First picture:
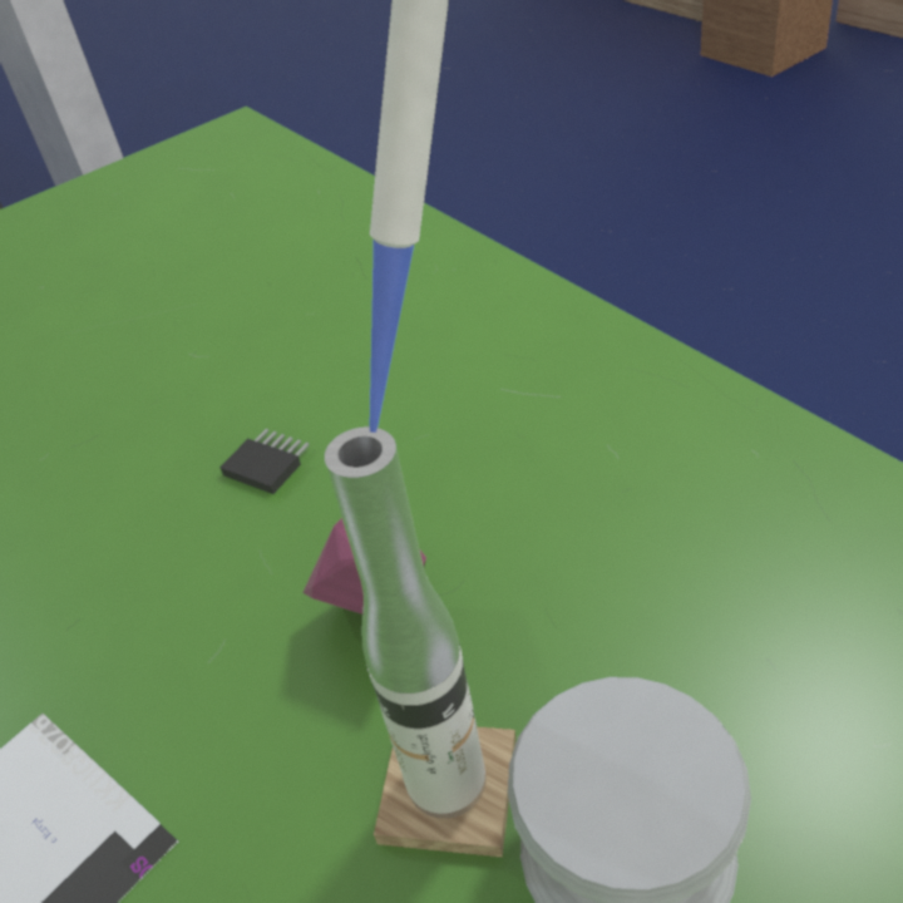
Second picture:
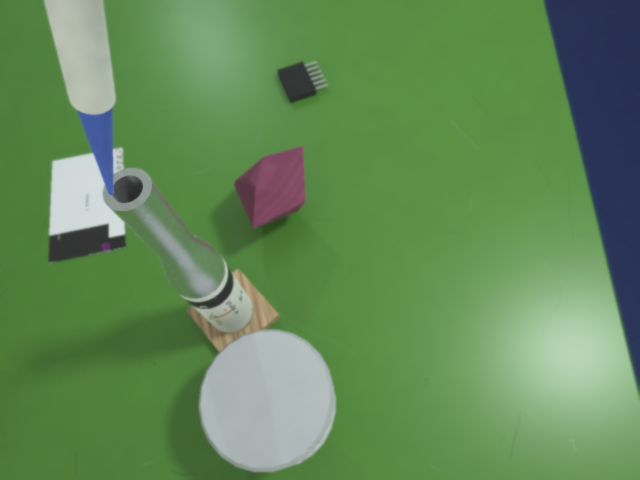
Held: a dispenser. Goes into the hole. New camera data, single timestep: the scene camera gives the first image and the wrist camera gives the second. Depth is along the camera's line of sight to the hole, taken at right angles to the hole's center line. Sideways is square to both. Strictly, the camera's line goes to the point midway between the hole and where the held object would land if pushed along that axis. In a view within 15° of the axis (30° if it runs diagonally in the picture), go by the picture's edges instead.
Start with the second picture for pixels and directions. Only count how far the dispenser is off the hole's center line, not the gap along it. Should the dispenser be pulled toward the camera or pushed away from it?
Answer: pushed
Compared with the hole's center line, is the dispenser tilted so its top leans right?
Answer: yes
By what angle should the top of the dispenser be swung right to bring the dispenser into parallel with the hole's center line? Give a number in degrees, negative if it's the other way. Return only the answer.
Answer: -15
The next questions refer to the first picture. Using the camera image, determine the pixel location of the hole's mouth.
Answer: [360, 451]
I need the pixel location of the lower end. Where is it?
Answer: [373, 431]
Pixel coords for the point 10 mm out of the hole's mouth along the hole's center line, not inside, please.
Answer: [351, 419]
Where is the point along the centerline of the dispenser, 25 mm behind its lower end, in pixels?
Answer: [384, 326]
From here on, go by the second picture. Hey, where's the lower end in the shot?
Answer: [110, 192]
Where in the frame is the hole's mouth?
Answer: [127, 189]
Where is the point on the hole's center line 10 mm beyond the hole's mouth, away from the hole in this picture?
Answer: [113, 173]
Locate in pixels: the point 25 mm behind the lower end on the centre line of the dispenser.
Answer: [102, 146]
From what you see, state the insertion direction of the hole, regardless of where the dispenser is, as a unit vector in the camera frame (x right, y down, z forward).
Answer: [0.06, 0.41, 0.91]
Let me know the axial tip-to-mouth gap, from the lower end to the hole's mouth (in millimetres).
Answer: 10.6
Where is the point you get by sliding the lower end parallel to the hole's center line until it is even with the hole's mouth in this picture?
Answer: [125, 208]
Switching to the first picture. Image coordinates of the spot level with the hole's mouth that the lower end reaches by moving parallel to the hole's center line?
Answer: [381, 465]
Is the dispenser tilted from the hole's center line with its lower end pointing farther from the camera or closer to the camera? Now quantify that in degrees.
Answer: 10° closer
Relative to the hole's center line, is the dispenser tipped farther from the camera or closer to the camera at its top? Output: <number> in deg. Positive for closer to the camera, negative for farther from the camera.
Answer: -10
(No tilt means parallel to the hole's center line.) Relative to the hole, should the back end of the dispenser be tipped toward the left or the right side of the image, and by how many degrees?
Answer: Toward the left side, 18 degrees
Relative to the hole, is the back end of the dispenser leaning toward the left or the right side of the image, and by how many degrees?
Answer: Toward the right side, 18 degrees
